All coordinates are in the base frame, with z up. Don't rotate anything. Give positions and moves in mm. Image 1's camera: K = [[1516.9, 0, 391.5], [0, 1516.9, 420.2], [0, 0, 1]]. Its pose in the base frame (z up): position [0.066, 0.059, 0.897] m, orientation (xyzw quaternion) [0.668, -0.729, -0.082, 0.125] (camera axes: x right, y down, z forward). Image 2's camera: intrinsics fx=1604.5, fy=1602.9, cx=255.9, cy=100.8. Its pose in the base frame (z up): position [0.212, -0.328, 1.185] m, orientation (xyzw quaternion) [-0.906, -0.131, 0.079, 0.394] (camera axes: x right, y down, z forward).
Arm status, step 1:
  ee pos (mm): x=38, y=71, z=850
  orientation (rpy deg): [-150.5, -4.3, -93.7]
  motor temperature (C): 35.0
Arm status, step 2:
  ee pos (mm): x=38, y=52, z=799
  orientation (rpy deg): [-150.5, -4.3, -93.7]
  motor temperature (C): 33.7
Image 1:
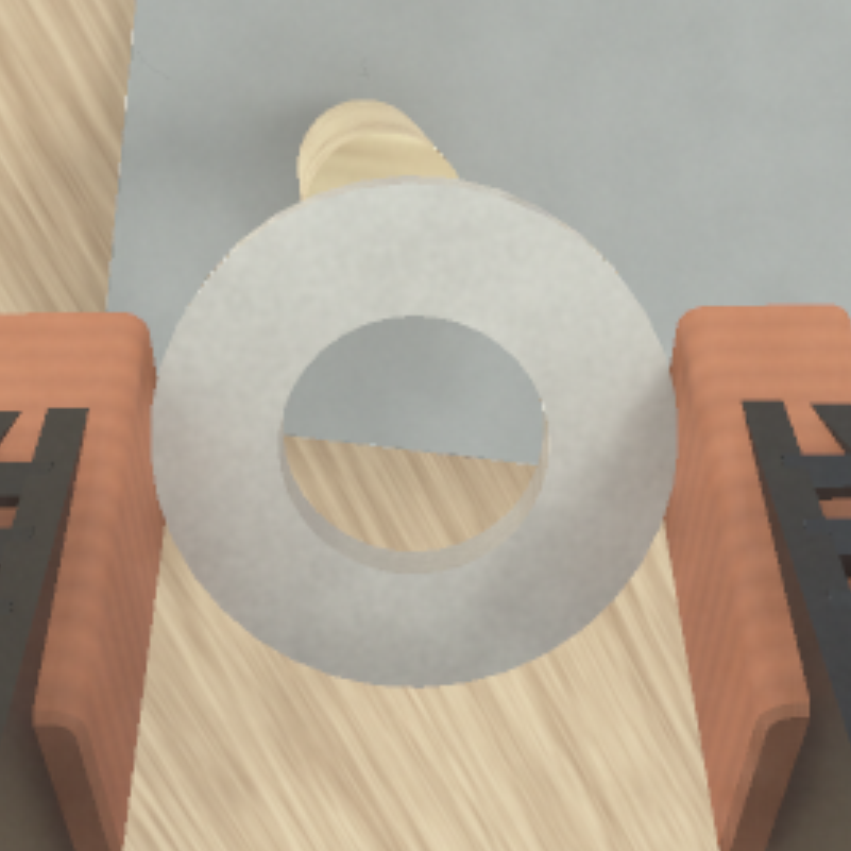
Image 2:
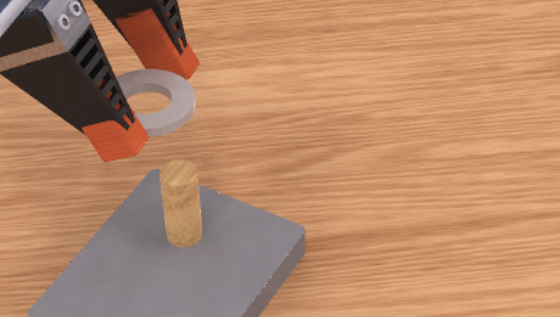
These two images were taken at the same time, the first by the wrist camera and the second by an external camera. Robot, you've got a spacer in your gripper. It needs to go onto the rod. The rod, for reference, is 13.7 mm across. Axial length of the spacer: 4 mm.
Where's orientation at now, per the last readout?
[-150.5, -4.3, -93.7]
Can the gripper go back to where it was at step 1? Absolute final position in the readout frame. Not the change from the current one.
x=38, y=71, z=850
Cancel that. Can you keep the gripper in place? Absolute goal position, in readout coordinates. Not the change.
x=38, y=52, z=799
